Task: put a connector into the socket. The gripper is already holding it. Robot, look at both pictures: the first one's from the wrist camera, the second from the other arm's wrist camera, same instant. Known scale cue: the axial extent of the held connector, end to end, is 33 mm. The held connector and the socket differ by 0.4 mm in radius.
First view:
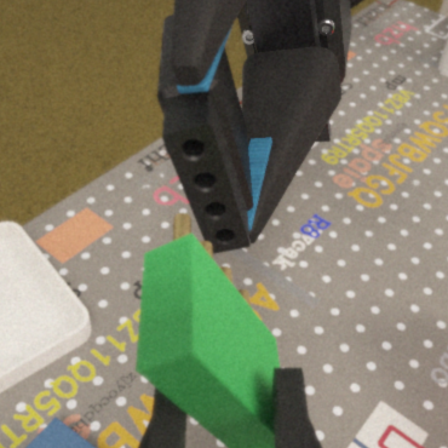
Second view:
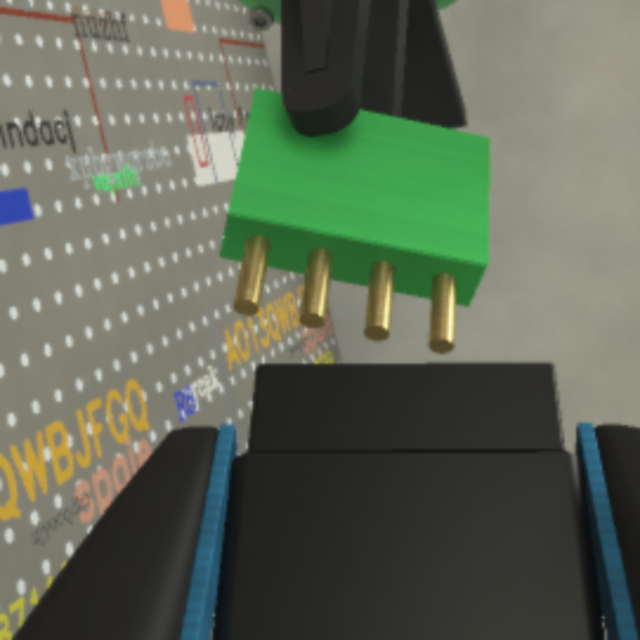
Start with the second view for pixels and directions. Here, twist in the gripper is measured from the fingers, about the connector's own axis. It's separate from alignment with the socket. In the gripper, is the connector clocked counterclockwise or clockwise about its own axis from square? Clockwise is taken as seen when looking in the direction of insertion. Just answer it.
Counterclockwise
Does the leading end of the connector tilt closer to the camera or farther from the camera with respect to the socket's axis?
Farther
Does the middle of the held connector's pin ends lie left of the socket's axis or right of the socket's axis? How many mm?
Left, 7.1 mm
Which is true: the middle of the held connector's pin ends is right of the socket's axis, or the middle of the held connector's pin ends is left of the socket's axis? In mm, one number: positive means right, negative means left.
-7.1
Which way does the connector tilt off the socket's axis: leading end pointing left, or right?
Left
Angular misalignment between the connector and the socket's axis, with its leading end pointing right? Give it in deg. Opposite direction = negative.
-4
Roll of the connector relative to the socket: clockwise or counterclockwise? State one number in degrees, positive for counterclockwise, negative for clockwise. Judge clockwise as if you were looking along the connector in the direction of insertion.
14
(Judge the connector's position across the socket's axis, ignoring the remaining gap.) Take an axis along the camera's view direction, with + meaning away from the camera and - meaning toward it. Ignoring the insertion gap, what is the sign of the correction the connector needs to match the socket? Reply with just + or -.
-
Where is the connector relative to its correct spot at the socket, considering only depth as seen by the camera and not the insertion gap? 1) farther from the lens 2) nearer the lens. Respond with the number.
1
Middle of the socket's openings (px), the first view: [210, 197]
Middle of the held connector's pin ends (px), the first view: [214, 259]
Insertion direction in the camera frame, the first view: [-0.04, -0.75, 0.66]
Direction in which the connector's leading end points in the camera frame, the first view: [-0.06, -0.70, 0.71]
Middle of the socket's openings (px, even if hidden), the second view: [404, 388]
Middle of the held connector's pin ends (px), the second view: [344, 327]
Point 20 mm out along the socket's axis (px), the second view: [403, 256]
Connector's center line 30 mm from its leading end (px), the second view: [365, 151]
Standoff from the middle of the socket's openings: 9.9 mm
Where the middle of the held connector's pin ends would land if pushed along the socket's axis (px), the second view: [342, 395]
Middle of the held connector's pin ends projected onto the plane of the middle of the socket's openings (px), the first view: [213, 222]
